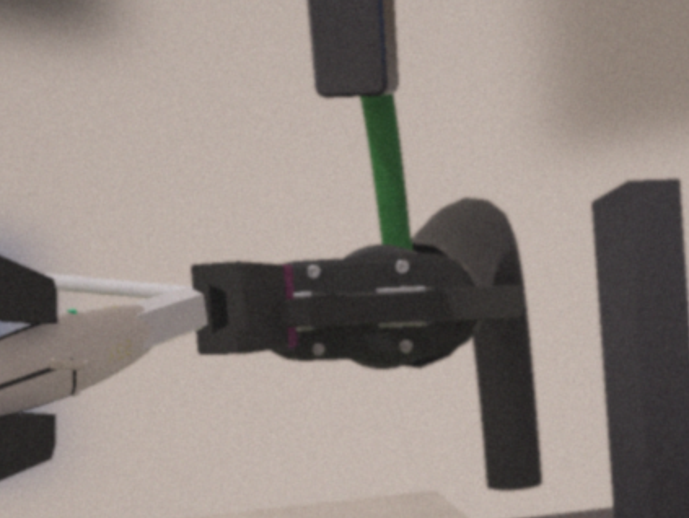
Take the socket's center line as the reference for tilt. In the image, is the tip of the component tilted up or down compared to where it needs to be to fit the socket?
up
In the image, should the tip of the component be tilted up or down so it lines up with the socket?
down
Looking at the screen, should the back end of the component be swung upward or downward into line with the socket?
upward
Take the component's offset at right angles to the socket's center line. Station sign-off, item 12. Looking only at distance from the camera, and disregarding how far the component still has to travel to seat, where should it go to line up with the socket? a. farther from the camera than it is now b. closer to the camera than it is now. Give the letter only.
a
